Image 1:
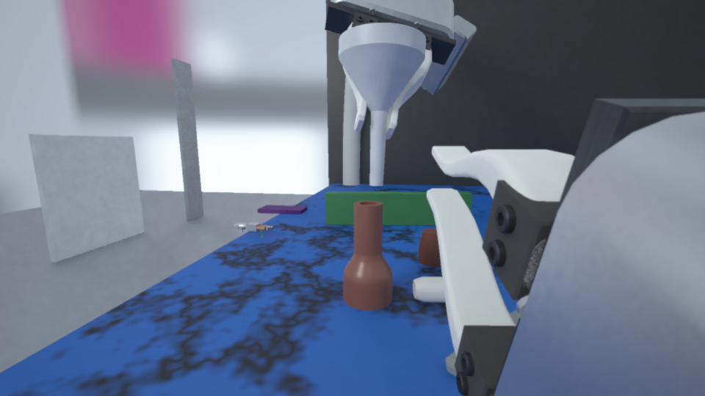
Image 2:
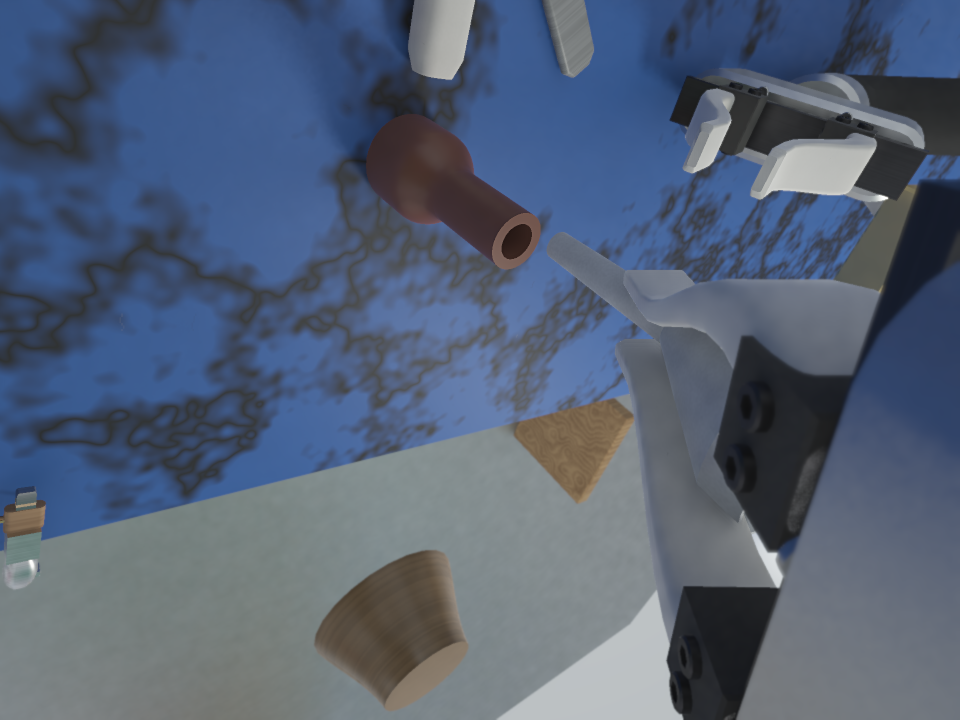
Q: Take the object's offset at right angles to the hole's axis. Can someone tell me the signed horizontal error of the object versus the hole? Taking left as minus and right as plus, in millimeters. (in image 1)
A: +4.9 mm

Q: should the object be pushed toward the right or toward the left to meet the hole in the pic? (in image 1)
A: toward the left

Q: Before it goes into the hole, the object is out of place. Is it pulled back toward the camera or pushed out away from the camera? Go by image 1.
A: Pulled back

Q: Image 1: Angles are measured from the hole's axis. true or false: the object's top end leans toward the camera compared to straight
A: false

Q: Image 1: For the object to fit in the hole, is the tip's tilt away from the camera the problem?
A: No

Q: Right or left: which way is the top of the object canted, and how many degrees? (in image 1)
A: Right, 2 degrees
